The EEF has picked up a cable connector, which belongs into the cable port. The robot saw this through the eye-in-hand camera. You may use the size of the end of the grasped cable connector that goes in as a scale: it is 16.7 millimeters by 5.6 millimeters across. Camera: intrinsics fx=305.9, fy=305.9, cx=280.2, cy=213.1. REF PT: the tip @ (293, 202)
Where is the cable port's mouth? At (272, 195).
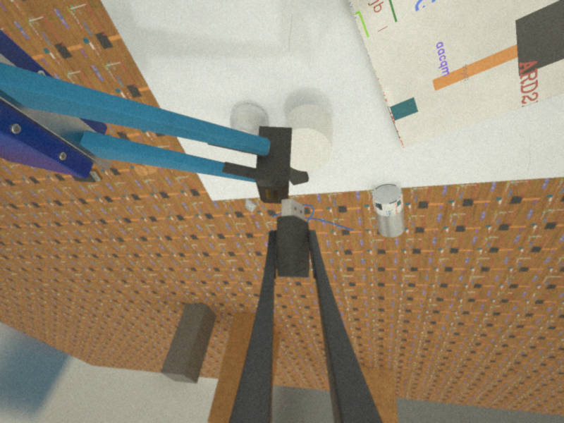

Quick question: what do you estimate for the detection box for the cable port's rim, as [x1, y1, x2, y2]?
[265, 189, 278, 199]
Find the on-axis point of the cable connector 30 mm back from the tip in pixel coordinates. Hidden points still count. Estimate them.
(293, 259)
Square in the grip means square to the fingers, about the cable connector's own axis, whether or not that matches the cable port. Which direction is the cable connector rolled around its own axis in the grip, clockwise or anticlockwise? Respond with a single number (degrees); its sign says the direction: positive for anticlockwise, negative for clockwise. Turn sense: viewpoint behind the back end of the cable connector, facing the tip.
26
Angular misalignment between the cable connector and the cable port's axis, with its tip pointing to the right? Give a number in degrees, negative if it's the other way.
-3
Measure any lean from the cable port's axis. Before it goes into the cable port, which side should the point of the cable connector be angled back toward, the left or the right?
It should be angled back toward the right.
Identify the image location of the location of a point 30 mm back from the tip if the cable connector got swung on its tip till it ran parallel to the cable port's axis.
(290, 259)
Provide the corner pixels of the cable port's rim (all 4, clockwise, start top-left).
(265, 189), (277, 190), (278, 199), (267, 199)
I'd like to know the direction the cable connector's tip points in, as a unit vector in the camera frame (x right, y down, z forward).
[0.00, -0.97, 0.23]
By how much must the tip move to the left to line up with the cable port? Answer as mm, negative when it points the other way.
11.4
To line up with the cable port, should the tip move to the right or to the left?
Left
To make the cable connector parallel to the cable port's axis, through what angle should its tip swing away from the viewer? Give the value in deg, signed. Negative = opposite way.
0
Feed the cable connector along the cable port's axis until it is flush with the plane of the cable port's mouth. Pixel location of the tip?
(293, 196)
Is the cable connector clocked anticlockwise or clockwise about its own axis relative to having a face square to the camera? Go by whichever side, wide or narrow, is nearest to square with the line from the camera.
Anticlockwise
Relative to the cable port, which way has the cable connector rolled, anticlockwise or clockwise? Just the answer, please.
Anticlockwise
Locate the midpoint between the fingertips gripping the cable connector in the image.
(292, 232)
